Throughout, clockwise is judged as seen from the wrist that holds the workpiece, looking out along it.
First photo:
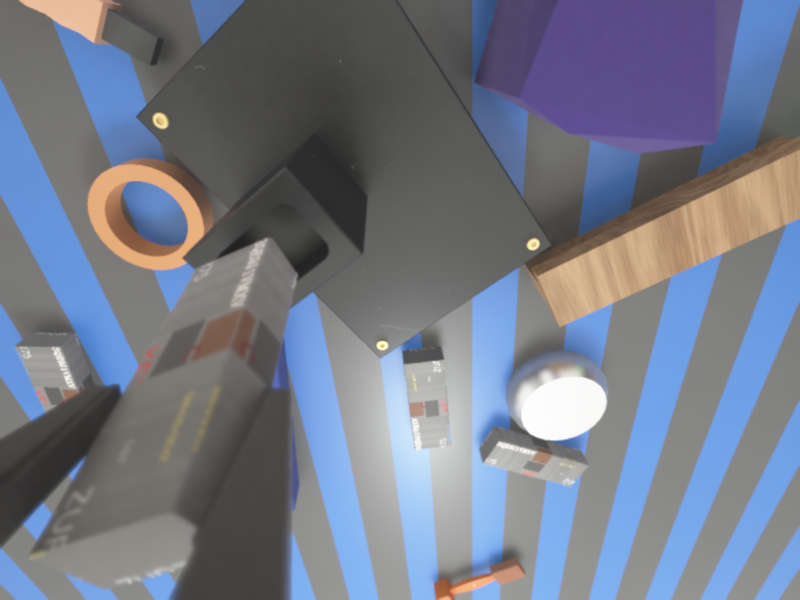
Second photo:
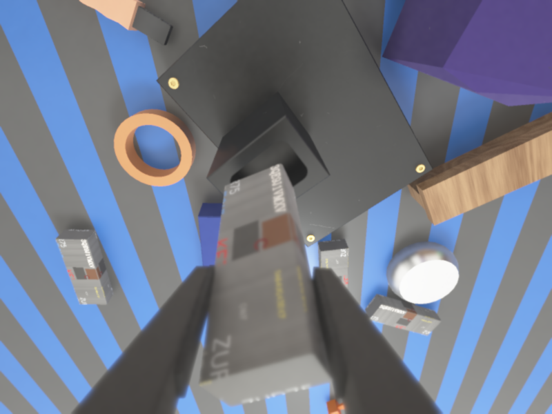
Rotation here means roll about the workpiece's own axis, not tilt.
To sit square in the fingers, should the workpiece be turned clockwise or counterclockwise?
clockwise
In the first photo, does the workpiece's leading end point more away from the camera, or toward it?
away
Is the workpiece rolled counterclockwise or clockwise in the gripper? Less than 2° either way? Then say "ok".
counterclockwise
